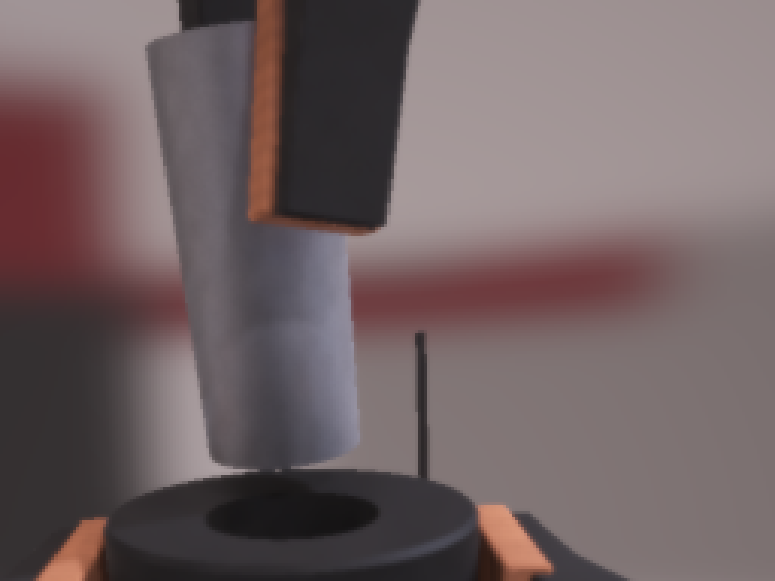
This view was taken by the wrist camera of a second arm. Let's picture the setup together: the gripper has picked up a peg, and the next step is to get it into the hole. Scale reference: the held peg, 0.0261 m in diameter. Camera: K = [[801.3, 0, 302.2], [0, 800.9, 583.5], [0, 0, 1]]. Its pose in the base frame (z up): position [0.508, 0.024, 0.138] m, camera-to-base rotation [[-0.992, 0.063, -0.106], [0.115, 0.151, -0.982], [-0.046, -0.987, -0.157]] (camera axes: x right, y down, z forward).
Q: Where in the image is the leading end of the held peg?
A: [284, 444]
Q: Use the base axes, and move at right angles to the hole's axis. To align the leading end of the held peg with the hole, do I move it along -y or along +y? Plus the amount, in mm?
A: 19.5 mm +y
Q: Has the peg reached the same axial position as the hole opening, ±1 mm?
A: no
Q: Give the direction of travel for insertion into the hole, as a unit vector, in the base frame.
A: [-0.01, -0.19, -0.98]
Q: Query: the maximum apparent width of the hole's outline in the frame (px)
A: 177
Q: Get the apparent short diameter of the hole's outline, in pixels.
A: 46
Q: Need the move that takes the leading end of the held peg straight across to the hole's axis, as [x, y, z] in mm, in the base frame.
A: [1.1, 19.5, -3.9]
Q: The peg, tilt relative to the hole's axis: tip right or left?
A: right
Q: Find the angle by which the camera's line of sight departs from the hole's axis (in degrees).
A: 75
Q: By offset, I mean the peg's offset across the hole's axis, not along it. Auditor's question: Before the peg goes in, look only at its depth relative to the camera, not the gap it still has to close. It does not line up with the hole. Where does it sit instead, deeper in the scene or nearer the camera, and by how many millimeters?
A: Deeper in the scene, 19.9 mm
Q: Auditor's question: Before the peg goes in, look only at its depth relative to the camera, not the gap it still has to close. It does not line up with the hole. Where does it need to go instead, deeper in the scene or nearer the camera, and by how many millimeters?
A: Nearer the camera, 19.9 mm
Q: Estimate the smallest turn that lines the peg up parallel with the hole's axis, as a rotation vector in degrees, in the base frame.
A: [6, -4, 1]
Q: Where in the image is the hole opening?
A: [292, 513]
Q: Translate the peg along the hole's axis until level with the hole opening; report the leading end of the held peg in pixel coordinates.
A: [286, 484]
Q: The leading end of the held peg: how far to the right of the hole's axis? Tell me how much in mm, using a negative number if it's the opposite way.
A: -0.8
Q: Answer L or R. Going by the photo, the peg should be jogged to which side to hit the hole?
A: R
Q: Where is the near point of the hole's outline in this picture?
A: [294, 539]
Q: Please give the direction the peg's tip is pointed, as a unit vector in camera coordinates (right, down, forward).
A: [0.10, 0.89, 0.45]
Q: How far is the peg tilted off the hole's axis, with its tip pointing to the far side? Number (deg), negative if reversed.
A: 6
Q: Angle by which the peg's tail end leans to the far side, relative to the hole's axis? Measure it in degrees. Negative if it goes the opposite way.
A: -6
